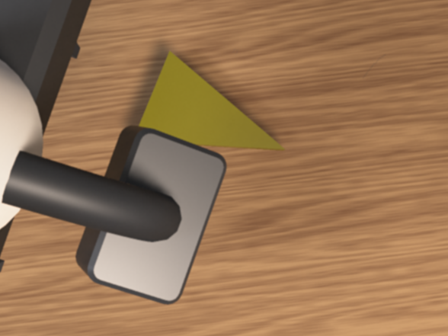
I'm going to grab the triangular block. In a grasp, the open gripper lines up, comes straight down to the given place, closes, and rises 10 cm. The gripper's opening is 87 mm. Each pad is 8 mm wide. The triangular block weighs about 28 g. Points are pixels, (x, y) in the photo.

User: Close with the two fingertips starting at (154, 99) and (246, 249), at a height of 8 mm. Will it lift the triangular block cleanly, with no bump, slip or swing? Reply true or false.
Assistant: false
